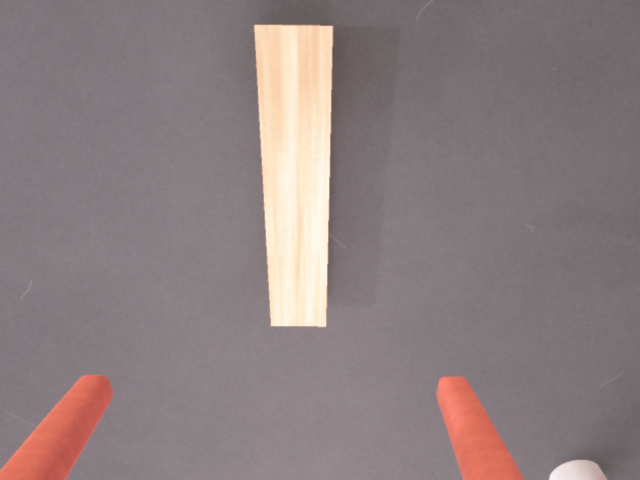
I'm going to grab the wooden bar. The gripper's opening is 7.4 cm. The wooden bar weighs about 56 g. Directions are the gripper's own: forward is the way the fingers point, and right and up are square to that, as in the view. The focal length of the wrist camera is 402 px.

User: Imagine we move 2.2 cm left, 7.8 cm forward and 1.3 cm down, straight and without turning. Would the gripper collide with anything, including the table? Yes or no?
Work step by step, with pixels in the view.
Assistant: Path of the gripper's tip: (274, 386) to (242, 262)
Height above the table: 12.7 cm to 4.9 cm
Nothing is in the way.
Answer: No
